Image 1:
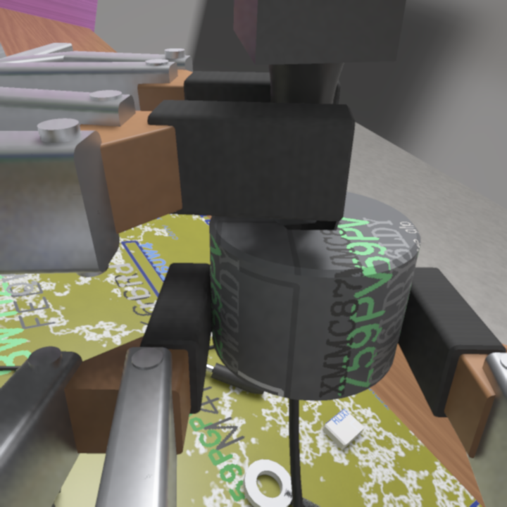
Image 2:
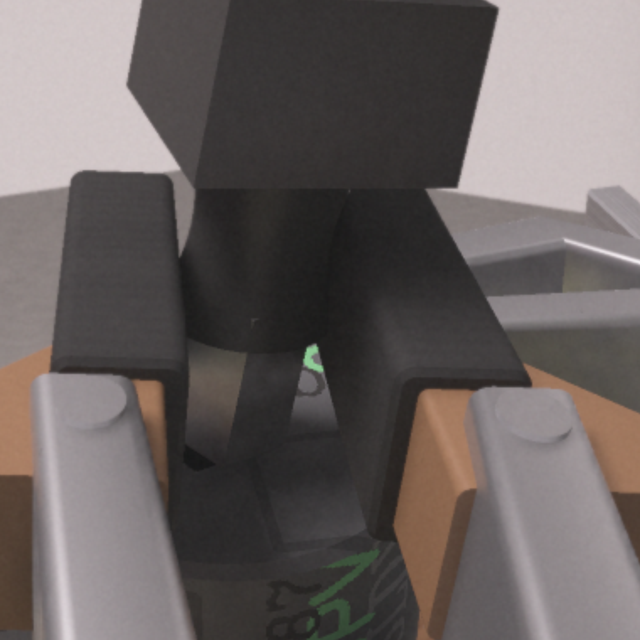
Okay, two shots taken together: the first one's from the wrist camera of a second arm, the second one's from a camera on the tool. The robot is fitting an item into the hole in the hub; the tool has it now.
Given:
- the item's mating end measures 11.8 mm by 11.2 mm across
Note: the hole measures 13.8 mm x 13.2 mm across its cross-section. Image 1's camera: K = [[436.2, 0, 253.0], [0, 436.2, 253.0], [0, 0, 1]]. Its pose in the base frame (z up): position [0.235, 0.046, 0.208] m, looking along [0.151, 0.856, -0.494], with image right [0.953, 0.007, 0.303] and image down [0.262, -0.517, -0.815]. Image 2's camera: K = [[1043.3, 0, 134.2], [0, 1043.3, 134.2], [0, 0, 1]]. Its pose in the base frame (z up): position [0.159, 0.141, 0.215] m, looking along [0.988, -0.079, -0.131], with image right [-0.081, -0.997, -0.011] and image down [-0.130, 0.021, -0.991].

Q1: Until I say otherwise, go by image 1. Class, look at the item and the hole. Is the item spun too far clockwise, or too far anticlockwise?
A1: anticlockwise
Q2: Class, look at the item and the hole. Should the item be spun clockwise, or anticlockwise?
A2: clockwise
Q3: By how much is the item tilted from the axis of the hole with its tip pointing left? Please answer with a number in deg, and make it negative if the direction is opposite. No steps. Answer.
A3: 0.9
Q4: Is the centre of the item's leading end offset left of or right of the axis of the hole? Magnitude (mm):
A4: Left, 3 mm
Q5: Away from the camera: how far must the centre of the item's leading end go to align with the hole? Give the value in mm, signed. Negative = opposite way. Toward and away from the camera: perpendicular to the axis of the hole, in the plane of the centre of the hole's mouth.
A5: 1
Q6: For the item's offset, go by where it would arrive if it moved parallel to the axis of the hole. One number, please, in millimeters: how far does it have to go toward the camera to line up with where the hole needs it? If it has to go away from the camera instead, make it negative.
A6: -1 mm
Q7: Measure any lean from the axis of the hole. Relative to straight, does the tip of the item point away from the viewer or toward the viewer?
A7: away
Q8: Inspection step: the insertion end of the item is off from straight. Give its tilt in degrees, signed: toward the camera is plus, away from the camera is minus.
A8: -9.9°
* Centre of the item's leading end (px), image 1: (291, 211)
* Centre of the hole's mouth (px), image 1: (307, 216)
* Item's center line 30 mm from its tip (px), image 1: (305, 50)
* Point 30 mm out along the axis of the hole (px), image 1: (322, 56)
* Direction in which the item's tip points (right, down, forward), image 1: [-0.02, 0.79, 0.62]
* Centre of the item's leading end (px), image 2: (221, 426)
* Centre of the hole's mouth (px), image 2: (207, 416)
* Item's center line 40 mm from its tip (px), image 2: (301, 33)
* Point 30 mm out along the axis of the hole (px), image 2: (203, 144)
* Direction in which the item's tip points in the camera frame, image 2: [-0.13, 0.91, 0.39]
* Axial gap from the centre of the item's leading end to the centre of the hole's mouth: 2 mm
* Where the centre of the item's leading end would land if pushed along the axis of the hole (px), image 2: (221, 438)
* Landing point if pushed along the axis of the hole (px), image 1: (291, 217)
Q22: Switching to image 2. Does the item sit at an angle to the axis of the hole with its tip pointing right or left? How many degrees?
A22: Left, 9.8°
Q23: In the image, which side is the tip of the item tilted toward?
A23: Left
